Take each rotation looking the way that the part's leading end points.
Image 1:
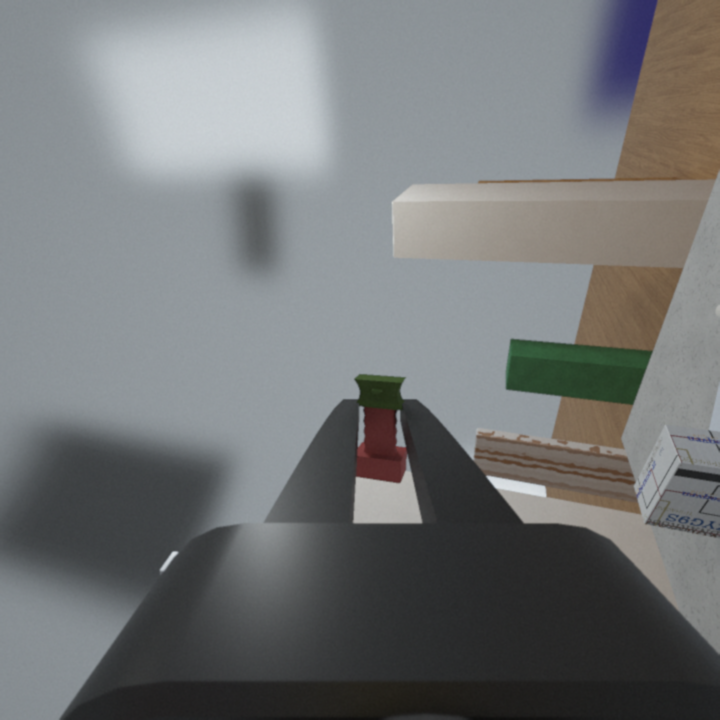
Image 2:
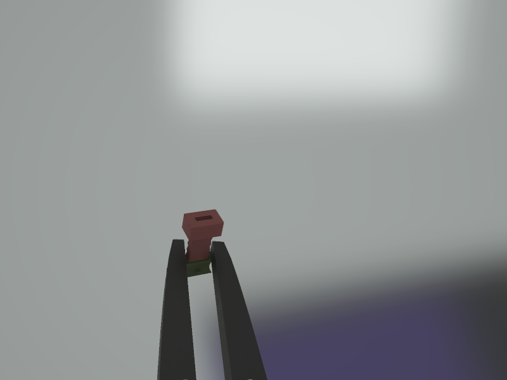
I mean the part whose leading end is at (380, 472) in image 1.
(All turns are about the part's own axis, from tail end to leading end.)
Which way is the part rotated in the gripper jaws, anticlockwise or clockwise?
Clockwise
